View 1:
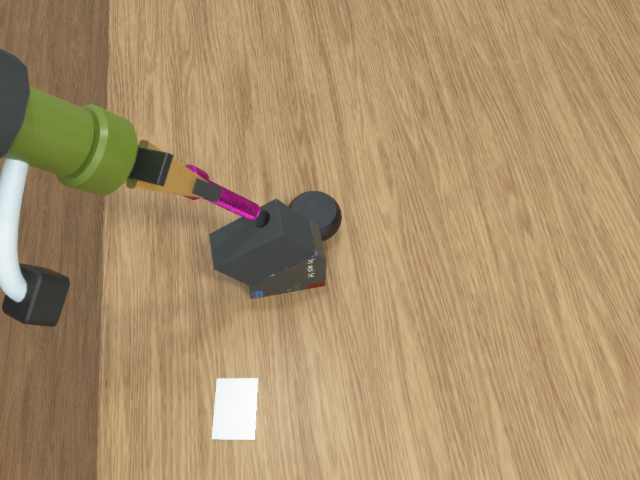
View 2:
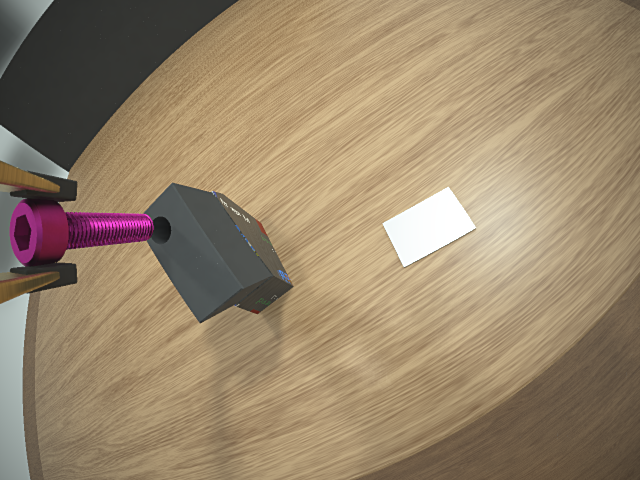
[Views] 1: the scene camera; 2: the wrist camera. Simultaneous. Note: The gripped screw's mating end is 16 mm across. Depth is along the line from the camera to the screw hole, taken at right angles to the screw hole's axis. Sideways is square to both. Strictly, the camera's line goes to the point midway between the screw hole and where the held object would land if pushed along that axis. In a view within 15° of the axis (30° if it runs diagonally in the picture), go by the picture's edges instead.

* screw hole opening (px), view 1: (262,219)
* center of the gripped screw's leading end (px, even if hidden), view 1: (253,212)
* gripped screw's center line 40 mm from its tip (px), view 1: (222,197)
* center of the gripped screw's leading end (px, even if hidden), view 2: (143,227)
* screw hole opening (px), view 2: (160,230)
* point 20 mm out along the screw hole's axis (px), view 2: (139,230)
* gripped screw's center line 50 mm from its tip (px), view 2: (82,230)
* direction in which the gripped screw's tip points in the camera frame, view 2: [0.07, -0.03, 1.00]
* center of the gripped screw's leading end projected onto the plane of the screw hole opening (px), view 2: (159,227)
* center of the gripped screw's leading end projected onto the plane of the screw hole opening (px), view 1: (263,218)

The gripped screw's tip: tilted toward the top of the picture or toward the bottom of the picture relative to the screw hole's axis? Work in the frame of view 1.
up

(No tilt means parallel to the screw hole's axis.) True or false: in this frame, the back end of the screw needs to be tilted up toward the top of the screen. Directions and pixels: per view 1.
True

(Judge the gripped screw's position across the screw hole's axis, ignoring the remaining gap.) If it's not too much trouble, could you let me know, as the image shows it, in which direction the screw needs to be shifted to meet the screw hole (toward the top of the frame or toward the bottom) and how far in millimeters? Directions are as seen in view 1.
Toward the bottom of the frame, 1 mm

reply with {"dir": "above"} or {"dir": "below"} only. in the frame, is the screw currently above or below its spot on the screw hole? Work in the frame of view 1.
{"dir": "above"}
